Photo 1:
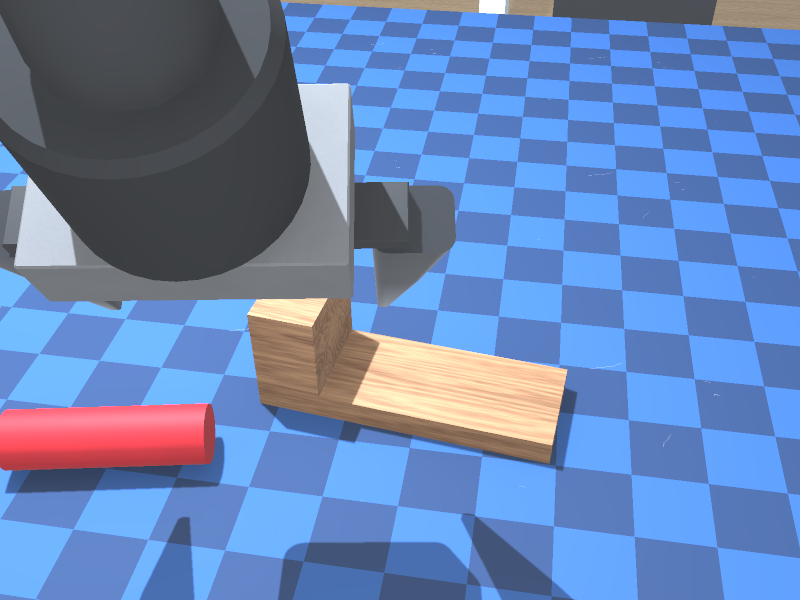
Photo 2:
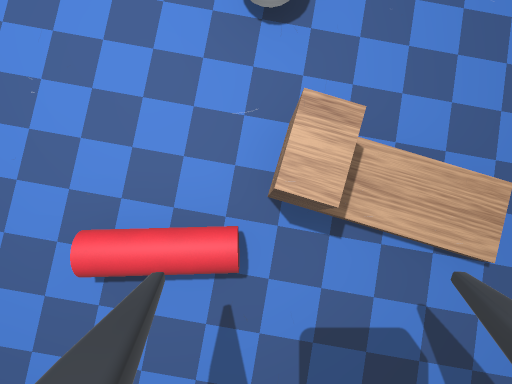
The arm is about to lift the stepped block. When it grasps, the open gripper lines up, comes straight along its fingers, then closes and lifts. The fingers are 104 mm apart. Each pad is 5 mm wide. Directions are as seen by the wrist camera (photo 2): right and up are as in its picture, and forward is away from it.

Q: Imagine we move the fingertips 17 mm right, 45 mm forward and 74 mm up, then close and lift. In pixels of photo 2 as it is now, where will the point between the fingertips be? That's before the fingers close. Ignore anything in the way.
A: [328, 105]

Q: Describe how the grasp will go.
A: It's held firmly, and lifts cleanly.
